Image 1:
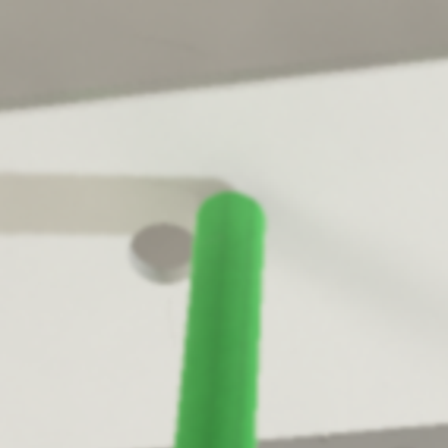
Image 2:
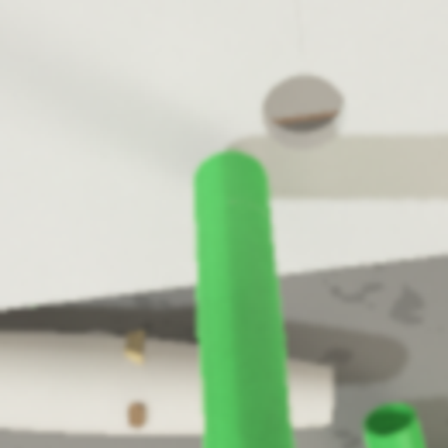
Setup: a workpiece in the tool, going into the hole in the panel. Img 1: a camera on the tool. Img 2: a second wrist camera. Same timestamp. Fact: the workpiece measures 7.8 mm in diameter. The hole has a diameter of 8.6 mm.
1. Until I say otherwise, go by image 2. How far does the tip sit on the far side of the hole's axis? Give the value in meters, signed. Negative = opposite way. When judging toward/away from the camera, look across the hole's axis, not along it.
0.0062
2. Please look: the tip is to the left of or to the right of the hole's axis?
Left
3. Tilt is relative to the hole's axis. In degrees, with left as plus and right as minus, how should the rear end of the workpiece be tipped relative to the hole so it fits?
+2.4°
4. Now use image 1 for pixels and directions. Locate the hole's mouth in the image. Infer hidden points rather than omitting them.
(164, 254)
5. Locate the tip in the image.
(230, 221)
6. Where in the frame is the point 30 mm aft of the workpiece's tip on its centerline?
(217, 402)
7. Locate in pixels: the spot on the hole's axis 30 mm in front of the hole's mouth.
(156, 433)
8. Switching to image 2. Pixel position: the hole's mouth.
(303, 112)
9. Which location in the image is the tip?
(230, 183)
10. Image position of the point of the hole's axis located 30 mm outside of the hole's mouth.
(314, 309)
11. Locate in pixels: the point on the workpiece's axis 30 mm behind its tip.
(244, 386)
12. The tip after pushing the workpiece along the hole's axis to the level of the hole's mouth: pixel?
(230, 168)
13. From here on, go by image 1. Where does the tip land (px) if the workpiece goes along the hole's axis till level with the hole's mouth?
(230, 208)
